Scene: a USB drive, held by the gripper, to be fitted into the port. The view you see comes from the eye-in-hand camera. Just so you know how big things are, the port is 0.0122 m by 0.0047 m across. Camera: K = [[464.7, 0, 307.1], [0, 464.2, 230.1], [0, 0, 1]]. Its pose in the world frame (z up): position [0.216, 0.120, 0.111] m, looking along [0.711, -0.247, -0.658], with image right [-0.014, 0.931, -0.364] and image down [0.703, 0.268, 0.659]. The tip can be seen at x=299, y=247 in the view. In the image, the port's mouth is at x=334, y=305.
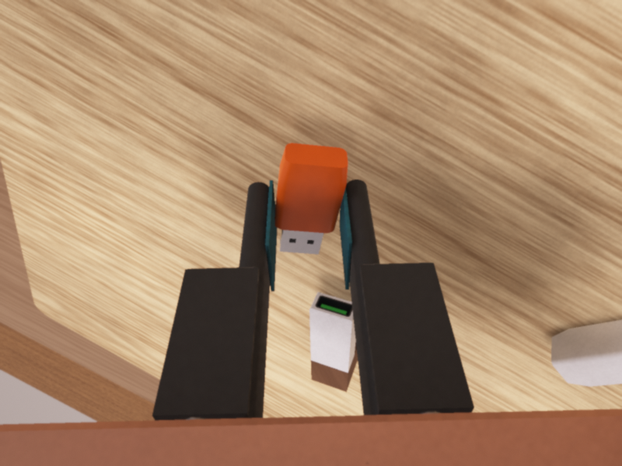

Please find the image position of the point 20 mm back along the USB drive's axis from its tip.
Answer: x=307, y=201

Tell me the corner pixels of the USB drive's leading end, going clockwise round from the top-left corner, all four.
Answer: x=279, y=240, x=318, y=243, x=319, y=255, x=279, y=252

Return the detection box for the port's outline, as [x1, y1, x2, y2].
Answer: [316, 296, 352, 315]

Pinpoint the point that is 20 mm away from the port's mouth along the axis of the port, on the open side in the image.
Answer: x=335, y=270

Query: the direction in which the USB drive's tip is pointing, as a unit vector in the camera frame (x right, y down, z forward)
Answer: [-0.13, 0.66, 0.74]

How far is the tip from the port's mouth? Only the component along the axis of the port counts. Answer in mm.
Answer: 35.3 mm

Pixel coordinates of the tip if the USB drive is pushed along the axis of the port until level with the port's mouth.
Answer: x=302, y=315

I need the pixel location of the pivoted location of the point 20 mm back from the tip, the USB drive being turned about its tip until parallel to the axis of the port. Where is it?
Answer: x=296, y=197

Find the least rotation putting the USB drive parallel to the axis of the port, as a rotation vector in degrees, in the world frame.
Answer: [0, 0, 9]

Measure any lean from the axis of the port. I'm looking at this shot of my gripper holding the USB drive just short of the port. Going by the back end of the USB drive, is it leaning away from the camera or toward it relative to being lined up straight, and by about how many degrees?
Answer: Toward the camera, 3°

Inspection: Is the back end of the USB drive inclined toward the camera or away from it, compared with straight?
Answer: The back end is inclined 3° toward the camera.

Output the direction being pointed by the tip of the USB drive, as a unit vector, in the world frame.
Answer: [0.99, -0.13, 0.00]

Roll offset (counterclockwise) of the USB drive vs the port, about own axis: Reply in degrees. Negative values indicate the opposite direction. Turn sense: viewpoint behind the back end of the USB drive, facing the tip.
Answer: 22

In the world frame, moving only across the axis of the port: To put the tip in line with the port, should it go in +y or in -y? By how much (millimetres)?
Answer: +y, 9.3 mm

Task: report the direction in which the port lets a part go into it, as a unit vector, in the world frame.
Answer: [1.00, 0.04, 0.00]

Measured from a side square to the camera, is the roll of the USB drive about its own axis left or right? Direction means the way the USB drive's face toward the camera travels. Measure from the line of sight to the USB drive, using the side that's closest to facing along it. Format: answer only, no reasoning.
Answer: right

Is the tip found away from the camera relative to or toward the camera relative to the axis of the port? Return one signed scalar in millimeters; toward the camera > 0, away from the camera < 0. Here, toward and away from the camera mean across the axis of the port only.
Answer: 4.1

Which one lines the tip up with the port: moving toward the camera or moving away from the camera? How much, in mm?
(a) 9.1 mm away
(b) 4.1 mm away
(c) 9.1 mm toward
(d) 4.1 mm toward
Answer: b

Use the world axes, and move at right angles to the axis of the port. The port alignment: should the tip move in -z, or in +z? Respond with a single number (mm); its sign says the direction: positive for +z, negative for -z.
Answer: -7.9

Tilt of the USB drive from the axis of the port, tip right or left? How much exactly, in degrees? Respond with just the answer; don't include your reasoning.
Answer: left, 9°
